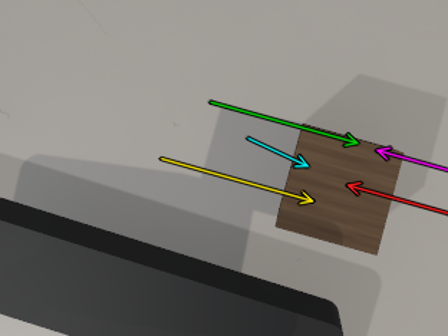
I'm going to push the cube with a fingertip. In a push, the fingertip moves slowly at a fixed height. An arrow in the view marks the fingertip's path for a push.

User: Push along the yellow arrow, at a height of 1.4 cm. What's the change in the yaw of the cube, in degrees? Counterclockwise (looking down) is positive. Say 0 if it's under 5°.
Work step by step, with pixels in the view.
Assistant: The push goes from [161, 158] to [312, 201].
In the view, it goes mostly right.
The center of mass is at [336, 183].
The push's line passes below the center of mass.
Pushing right, below the center of mass, turns it counterclockwise.
Answer: 25
